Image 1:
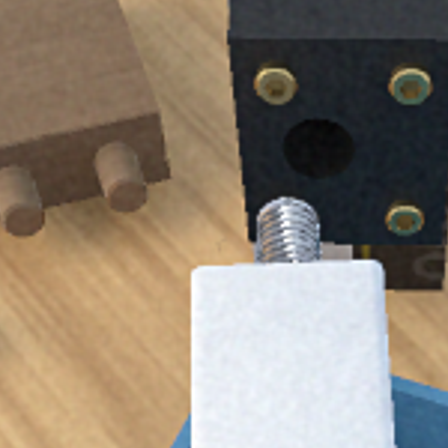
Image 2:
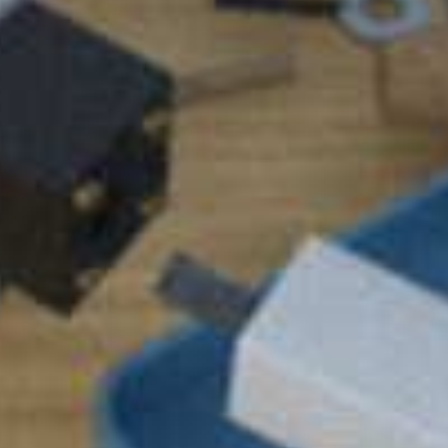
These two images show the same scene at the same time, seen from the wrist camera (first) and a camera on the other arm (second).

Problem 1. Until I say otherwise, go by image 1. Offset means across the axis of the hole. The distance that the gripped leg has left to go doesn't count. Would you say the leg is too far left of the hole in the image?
Yes
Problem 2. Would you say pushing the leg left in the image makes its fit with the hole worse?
Yes
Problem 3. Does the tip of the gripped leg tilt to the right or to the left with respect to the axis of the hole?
left
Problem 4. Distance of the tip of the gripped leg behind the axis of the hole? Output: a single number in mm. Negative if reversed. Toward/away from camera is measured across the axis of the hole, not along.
0.3
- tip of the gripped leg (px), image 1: [287, 221]
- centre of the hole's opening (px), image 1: [318, 149]
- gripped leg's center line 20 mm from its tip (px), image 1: [292, 345]
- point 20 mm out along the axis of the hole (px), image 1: [314, 265]
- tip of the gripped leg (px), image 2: [162, 272]
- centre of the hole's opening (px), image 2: [105, 214]
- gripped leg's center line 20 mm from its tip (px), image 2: [284, 334]
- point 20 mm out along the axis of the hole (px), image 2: [219, 279]
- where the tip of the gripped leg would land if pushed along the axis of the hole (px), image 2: [91, 230]
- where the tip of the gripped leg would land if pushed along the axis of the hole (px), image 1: [291, 149]
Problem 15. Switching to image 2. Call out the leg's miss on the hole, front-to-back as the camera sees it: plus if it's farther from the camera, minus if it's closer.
-1.8 mm
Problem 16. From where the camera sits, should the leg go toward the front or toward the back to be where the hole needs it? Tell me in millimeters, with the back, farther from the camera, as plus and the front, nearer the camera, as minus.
+1.8 mm
